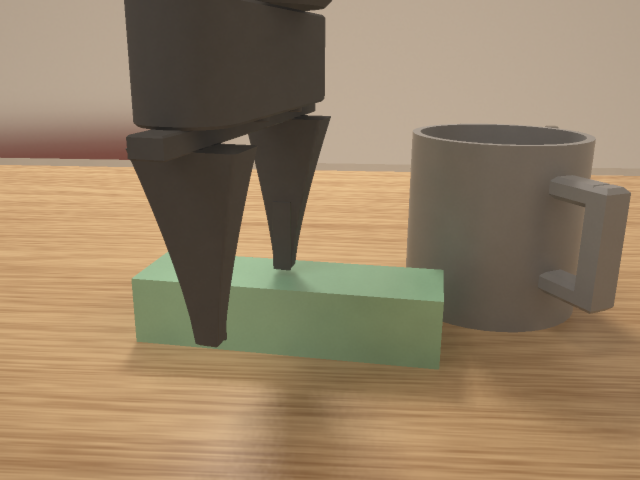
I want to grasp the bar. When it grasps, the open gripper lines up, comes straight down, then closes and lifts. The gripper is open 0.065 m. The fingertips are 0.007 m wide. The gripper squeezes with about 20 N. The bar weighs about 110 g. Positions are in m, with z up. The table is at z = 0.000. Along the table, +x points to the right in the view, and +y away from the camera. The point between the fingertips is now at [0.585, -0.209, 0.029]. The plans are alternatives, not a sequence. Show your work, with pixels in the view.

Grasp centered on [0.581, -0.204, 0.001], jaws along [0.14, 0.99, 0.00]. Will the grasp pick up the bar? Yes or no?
Open fingertips: [219, 410] and [263, 327]
Their height above the table: 0.001 m
Way in: a finger hits the bar at [270, 270].
Answer: No

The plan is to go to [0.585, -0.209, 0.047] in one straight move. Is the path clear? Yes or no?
Path of the gripper's tip: [253, 299] to [252, 251]
Height above the table: 0.029 m to 0.047 m
Nothing is in the way.
Answer: Yes

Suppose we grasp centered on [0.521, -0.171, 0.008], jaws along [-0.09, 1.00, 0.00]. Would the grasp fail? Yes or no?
Open fingertips: [127, 283] and [91, 345]
Their height above the table: 0.008 m
Way in: clear.
Between the pads: nothing. They close 0.008 m to the side of it.
Answer: Yes

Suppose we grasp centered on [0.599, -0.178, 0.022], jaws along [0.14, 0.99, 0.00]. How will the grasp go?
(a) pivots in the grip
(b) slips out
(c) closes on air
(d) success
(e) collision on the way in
Open fingertips: [278, 320] and [307, 261]
Their height above the table: 0.022 m
Way in: clear.
The fingers overlap it by 0.005 m from their tips.
Width at the pads: 0.035 m
Once gripped, the pads press on it head-on.
Weight: about 110 g
Center of mass: [291, 305], 0.002 m horizontally from the middle of where it's gripped
The pads can hold that.
Answer: d

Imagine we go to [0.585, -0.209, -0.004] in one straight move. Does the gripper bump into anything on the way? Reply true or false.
Path of the gripper's tip: [253, 299] to [255, 382]
Height above the table: 0.029 m to -0.004 m
After 0.003 m, a finger hits the bar at [290, 276].
Answer: true
